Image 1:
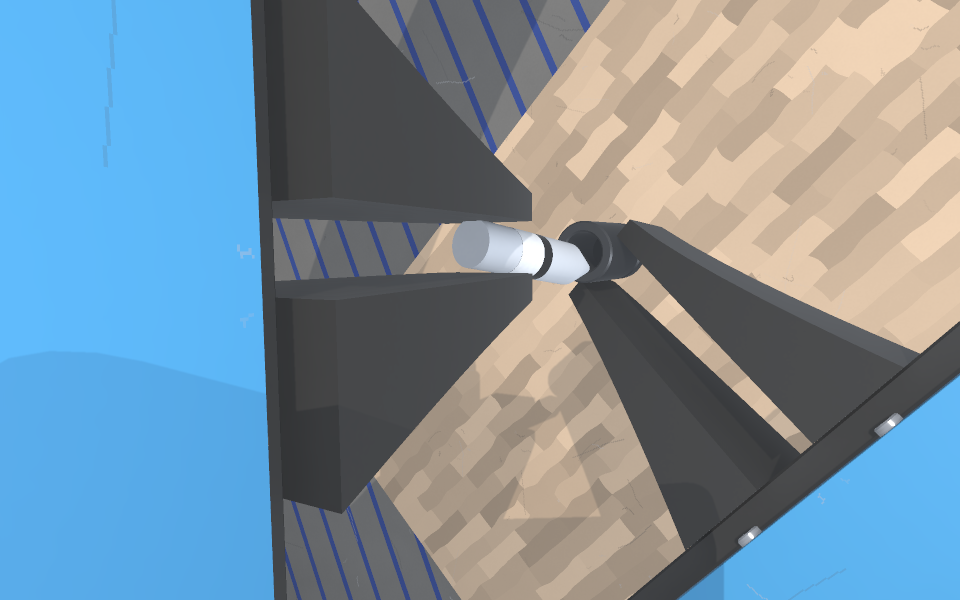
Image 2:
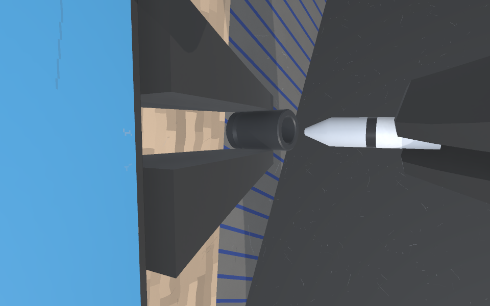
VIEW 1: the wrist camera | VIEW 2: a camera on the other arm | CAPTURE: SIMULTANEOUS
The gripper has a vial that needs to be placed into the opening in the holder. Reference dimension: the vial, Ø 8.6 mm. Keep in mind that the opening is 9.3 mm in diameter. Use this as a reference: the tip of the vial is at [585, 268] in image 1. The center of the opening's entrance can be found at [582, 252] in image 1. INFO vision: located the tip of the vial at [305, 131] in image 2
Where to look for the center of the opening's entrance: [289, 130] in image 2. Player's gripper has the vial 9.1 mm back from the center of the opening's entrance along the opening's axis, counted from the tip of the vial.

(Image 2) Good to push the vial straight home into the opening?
No. Swing the vial's back end 12 degrees toward the viewer, pivoting on its tip. Shift the vial 0.6 mm toward the top of the picture and 5.8 mm away from the viewer. Then push it straight in.
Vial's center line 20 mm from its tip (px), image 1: [528, 255]
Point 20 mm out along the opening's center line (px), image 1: [541, 253]
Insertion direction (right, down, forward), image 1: [0.54, -0.08, 0.84]
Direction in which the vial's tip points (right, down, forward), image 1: [0.65, 0.08, 0.76]
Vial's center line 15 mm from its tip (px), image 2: [355, 132]
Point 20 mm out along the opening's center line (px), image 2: [346, 129]
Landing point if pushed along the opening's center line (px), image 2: [280, 131]
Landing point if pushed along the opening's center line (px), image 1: [602, 266]
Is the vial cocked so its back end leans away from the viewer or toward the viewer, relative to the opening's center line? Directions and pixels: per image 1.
Away
